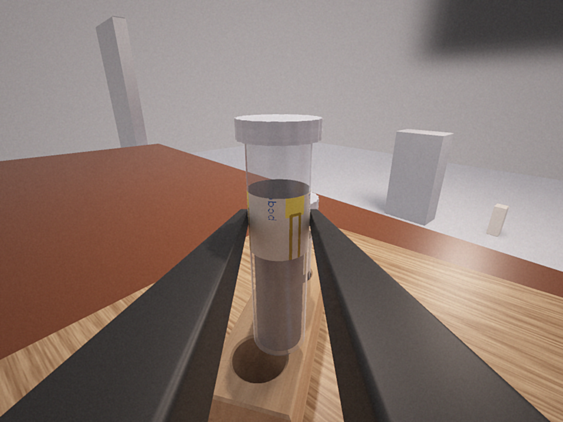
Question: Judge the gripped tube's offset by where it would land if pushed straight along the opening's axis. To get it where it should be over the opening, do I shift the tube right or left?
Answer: left
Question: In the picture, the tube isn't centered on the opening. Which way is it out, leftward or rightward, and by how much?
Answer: Rightward, 10.8 mm
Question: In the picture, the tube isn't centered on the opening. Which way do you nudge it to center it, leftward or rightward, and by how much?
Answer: Leftward, 10.8 mm
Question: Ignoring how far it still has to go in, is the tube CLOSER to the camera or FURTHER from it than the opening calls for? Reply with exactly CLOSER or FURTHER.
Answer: FURTHER
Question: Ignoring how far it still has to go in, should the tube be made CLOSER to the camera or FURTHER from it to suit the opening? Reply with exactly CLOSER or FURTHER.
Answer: CLOSER
